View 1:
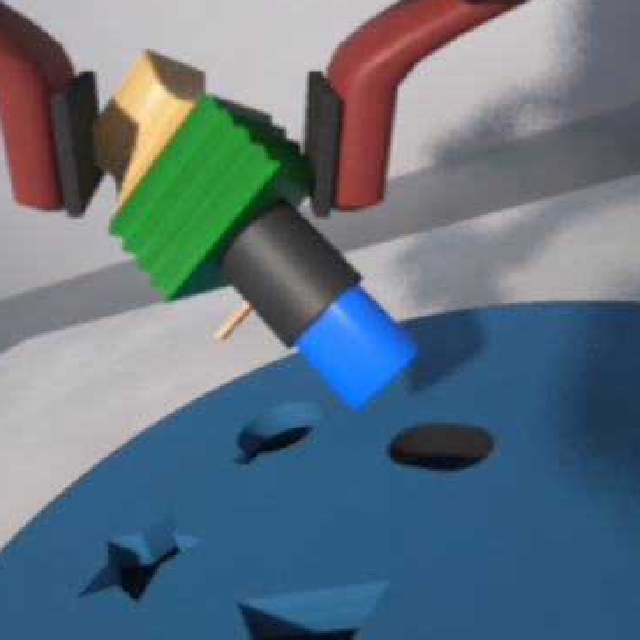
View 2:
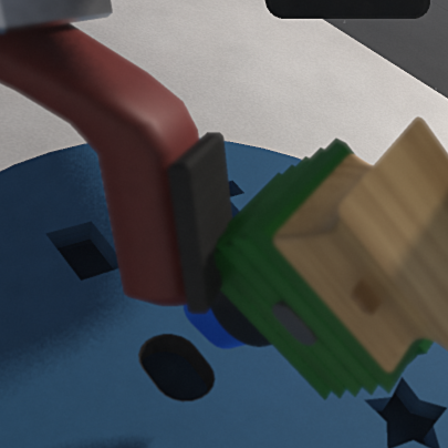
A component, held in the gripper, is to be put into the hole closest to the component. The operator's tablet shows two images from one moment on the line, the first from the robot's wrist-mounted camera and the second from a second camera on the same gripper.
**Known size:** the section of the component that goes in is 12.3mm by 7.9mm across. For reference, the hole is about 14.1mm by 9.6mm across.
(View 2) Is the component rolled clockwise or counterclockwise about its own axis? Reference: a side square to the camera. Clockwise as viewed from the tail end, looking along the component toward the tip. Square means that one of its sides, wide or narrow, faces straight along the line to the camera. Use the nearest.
counterclockwise

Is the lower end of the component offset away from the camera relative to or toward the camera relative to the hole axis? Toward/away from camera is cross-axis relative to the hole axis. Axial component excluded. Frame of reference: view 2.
away

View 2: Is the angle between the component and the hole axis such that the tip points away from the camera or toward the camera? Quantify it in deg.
away, 25°

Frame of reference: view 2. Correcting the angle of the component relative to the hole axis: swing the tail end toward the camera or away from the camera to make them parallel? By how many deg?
away, 25°

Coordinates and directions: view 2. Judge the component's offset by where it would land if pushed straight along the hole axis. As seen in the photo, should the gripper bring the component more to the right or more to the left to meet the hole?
It should bring it more to the left.

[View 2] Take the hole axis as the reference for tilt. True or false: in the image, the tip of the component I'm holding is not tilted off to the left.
False

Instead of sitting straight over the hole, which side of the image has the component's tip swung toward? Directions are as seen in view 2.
Left

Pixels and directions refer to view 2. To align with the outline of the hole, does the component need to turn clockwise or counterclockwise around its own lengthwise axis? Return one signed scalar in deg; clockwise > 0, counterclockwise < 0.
+23

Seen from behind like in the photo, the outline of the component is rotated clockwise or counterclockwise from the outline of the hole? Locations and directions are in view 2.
counterclockwise
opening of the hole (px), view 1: [438, 444]
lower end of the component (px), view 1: [386, 379]
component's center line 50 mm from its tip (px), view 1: [155, 130]
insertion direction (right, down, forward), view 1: [0.36, 0.93, 0.08]
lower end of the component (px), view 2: [214, 316]
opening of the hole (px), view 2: [177, 366]
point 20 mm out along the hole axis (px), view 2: [195, 291]
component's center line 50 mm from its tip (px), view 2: [416, 246]
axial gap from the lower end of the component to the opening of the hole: 12 mm
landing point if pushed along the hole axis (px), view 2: [201, 359]
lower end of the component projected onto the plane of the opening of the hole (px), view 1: [418, 464]

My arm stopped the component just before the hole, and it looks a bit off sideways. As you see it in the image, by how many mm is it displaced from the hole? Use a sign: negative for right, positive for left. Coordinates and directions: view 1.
+3 mm

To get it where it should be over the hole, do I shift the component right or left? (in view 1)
right
